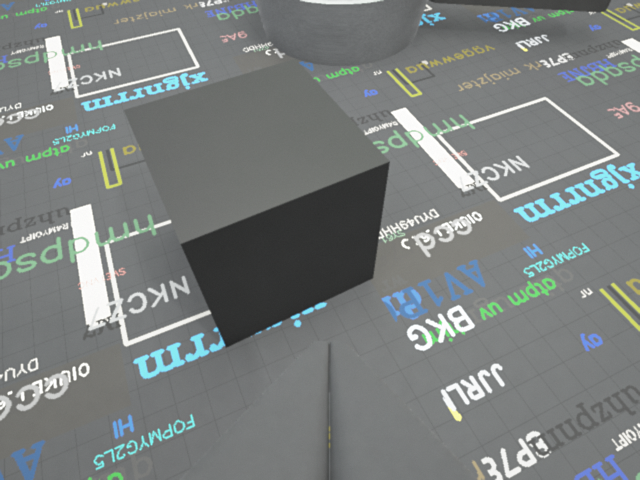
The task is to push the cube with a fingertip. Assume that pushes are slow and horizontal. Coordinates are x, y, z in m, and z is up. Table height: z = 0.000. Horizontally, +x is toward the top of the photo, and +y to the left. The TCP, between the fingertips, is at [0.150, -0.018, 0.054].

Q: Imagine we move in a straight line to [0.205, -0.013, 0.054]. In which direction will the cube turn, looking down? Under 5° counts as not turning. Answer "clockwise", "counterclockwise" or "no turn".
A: counterclockwise
